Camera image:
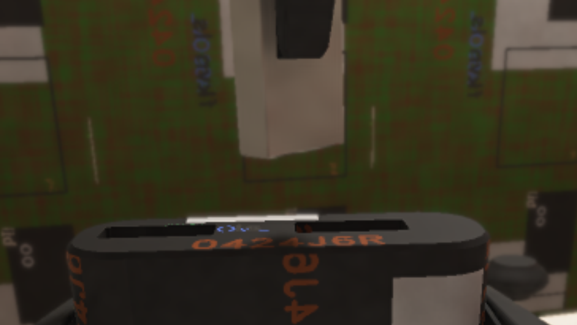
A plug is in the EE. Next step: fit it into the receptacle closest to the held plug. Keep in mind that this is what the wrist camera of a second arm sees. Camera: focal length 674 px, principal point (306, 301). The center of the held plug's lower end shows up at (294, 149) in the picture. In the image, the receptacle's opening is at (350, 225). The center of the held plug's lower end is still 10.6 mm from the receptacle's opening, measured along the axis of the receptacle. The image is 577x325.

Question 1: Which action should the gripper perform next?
Turn the plug 45 degrees clockwise, as seen from its top. Move the plug 7.6 mm right and 0.5 mm farther from the camera. Then slide it straight in.
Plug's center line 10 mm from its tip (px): (290, 70)
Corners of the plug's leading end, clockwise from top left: (238, 156), (316, 141), (345, 143), (268, 159)
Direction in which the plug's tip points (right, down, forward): [0.04, 0.93, 0.36]
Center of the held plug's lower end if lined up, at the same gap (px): (351, 148)
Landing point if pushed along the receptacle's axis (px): (295, 227)
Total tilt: 1 degree
